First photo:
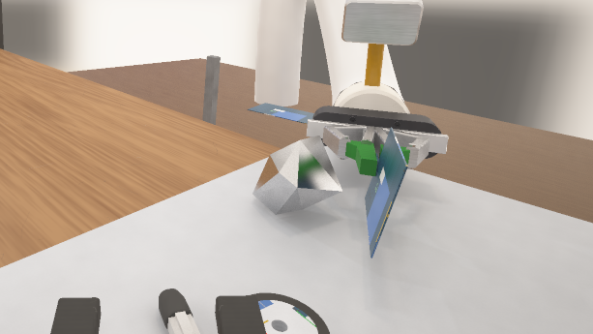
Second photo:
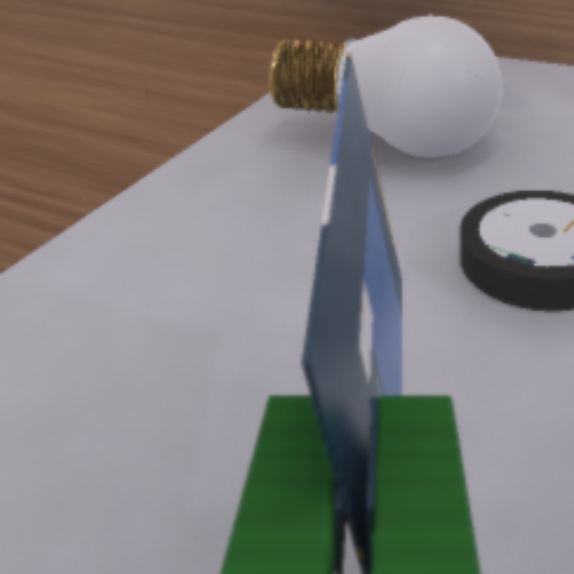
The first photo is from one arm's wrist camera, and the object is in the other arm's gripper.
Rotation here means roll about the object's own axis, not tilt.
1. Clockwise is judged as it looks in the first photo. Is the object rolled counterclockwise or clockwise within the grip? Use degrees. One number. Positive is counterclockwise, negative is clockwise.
-11.2
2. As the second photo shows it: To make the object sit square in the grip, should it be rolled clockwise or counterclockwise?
clockwise
